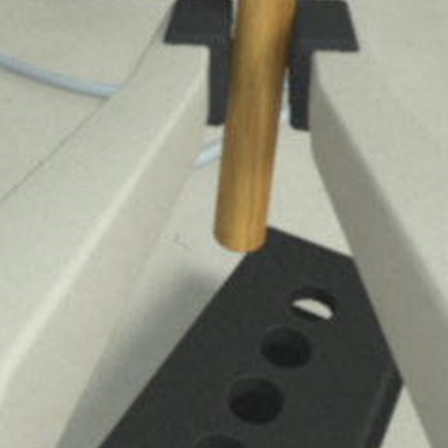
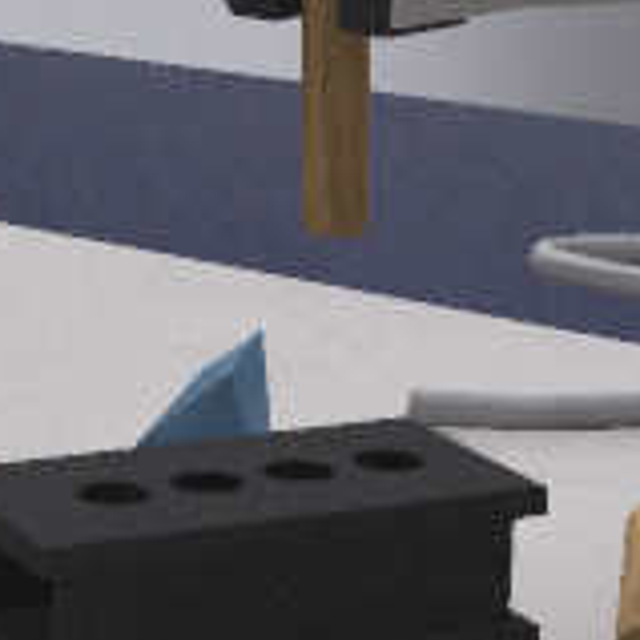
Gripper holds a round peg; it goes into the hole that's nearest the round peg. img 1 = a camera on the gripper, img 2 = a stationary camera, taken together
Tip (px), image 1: (238, 239)
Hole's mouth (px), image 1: (255, 398)
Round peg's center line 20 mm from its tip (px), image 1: (250, 129)
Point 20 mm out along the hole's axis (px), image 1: (262, 304)
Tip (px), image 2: (335, 232)
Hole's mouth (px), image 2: (298, 470)
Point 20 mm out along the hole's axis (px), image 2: (303, 321)
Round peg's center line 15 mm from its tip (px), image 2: (335, 114)
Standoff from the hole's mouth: 32.3 mm
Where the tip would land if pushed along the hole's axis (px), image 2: (327, 477)
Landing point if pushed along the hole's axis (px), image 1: (228, 396)
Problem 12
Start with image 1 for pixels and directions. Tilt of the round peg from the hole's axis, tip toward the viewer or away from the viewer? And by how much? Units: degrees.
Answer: 0°
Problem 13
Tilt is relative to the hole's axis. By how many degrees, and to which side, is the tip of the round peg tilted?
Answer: 3° to the left
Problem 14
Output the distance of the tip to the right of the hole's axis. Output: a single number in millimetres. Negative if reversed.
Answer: -4.5
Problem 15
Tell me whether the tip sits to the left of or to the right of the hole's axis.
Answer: Left
